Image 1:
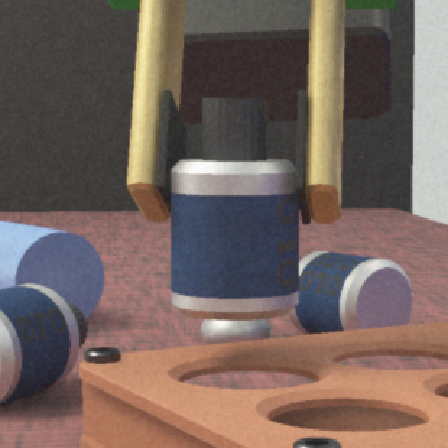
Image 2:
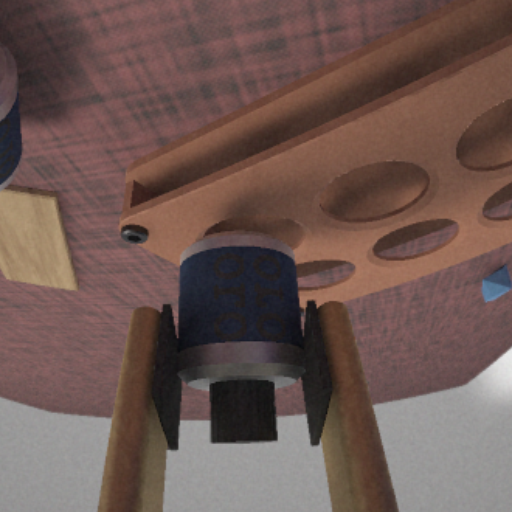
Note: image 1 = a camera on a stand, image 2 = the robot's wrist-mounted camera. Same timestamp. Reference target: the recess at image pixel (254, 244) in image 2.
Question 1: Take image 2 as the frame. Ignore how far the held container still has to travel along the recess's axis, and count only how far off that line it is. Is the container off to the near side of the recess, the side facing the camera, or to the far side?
near

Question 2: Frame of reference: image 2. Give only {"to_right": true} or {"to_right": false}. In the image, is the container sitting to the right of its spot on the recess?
{"to_right": false}

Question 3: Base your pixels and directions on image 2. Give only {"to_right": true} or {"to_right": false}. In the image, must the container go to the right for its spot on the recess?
{"to_right": true}

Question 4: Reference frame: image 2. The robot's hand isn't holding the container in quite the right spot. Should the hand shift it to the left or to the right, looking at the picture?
It should shift it to the right.
